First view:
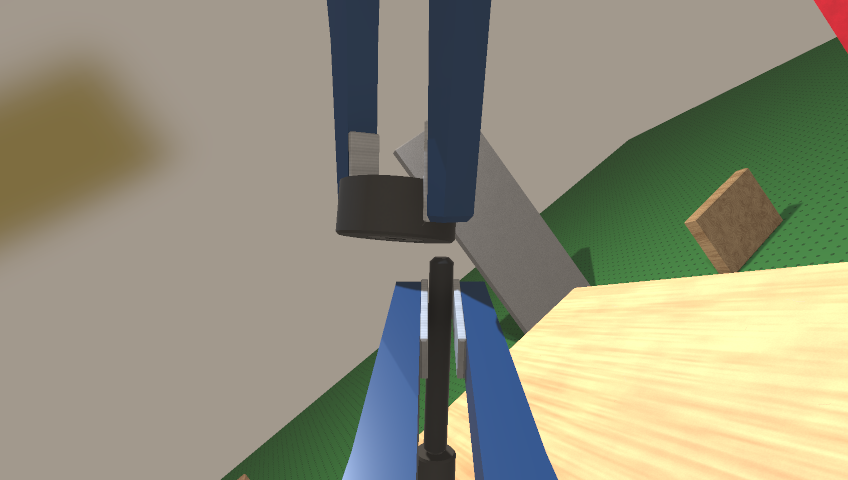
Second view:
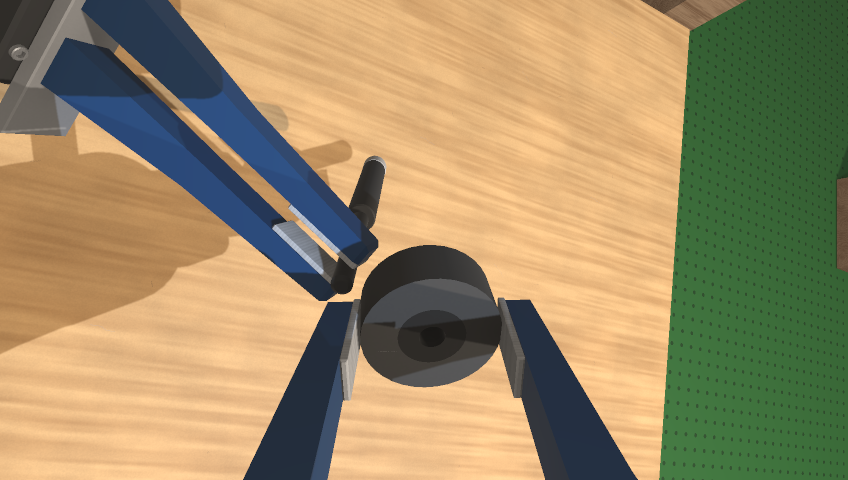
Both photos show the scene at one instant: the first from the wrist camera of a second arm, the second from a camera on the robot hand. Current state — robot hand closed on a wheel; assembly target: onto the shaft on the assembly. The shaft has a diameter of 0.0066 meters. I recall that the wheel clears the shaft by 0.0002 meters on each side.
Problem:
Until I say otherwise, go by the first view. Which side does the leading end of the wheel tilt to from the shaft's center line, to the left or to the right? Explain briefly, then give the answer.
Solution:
Leading end at x=395, y=238
10 mm back along its center line: x=397, y=207
If it were straight, that would be at x=396, y=206
The difference has a component of 1.4 px to the right
At about 3.2 px/mm, that's 1.4 / 3.2 = 0.4 mm
Its back end leans asin(0.4 / 10) = 2° that way, so its leading end points to the left
Answer: Left
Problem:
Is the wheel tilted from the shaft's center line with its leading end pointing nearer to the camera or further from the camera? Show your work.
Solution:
If it were straight, the wheel would be seen about 85° from end-on
It's seen about 93° from end-on
Its back end leans 93 - 85 = 8° further from the camera, so its leading end points nearer to the camera
Answer: Nearer
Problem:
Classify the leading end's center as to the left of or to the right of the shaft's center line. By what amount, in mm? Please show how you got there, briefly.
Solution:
Leading end at x=395, y=238, shaft at x=441, y=257
Gap along the axis ≈ 2.8 mm
Pushed straight on, it lands at x=395, y=247
Its miss has a component of 46.7 px to the left
Scale that way ≈ 3.41 px/mm
Offset = 46.7 / 3.41 = 13.7 mm
Answer: Left, 13.7 mm
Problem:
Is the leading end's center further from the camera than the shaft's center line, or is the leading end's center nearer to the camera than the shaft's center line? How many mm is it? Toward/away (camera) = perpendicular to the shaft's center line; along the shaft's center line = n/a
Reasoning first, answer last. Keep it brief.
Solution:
The first view: leading end at x=395, y=238, shaft at x=441, y=257
The second view: leading end at x=425, y=298, shaft at x=341, y=286
Let g be the gap along the axis, d the offset away from the first view's camera, and s the offset to the right in the first view
s ≈ -13.7 mm
In the first view it looks 5.3 mm out along the axis: 0.99 g + 0.12 d + 0.01 s = 5.3
In the second view it looks 24.2 mm across the axis (right is positive): 0.93 d - 0.37 s = 24.2
Solving: g = 3.0 mm, d = 20.6 mm
Answer: Further, 20.6 mm
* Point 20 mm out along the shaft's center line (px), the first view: x=444, y=183
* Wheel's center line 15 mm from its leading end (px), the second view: x=431, y=333
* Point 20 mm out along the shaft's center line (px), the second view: x=330, y=325
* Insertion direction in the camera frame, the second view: [-0.03, -0.40, 0.91]
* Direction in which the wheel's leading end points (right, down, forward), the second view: [-0.11, -0.51, 0.85]
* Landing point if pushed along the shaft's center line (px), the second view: x=425, y=293
